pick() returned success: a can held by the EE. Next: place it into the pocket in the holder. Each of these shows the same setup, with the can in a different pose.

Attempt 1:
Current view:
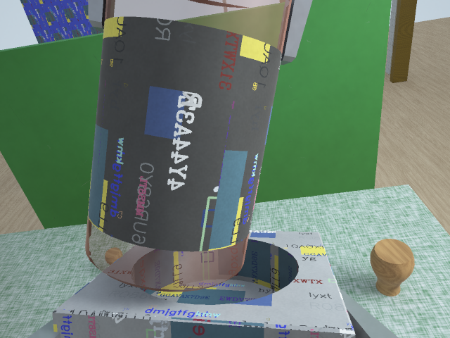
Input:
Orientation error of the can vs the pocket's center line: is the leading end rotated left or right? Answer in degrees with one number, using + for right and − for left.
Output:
-10

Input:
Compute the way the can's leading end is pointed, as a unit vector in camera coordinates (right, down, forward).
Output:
[-0.16, 0.97, 0.19]

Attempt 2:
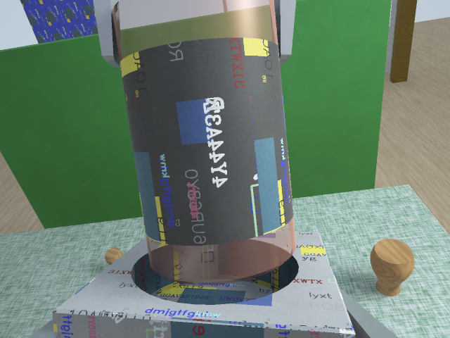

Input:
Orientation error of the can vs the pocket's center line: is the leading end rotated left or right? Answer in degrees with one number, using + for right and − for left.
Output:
5

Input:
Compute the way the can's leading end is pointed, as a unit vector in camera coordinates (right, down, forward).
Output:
[0.11, 0.99, 0.13]

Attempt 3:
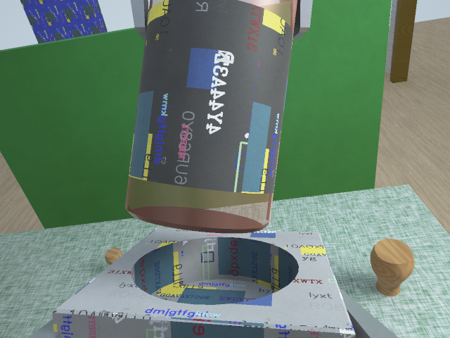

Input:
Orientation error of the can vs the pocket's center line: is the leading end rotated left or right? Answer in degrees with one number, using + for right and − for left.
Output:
-9

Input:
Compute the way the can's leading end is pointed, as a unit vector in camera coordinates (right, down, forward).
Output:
[-0.12, 0.99, 0.01]

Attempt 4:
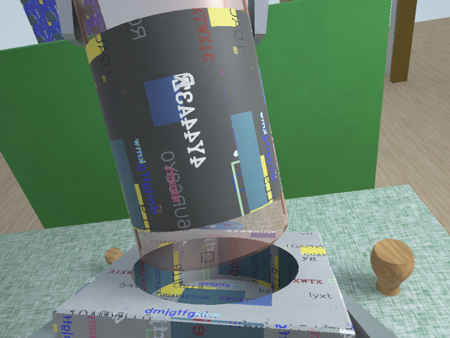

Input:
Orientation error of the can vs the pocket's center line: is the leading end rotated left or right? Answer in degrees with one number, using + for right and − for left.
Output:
11

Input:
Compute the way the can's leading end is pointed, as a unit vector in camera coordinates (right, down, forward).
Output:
[0.21, 0.97, 0.15]

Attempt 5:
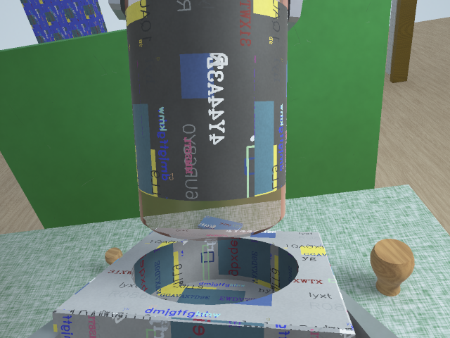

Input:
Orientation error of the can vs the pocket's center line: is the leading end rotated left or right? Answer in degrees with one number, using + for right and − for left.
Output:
0

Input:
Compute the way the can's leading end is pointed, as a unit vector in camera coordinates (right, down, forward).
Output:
[0.02, 0.98, 0.19]

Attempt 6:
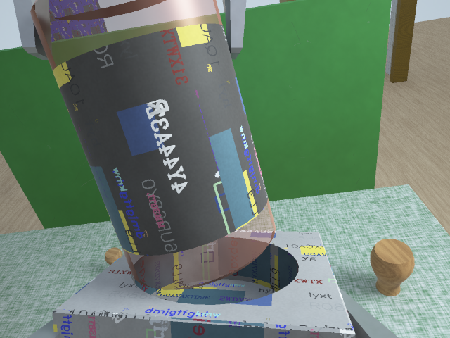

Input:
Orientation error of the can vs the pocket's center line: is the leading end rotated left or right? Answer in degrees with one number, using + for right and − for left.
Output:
15

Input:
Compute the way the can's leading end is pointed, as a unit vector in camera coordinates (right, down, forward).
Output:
[0.27, 0.93, 0.24]

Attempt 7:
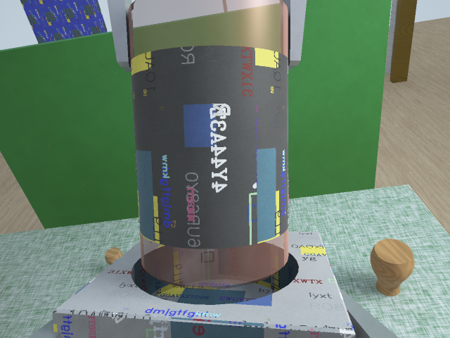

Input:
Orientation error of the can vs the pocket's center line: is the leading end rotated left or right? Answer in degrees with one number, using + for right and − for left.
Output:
0

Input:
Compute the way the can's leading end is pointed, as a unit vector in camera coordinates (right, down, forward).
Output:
[0.02, 0.99, 0.11]

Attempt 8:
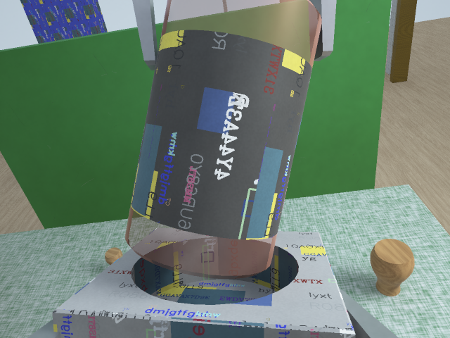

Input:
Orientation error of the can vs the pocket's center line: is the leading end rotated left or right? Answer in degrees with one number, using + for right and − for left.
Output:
-13

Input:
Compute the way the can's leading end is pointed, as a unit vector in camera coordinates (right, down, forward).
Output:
[-0.19, 0.98, 0.07]
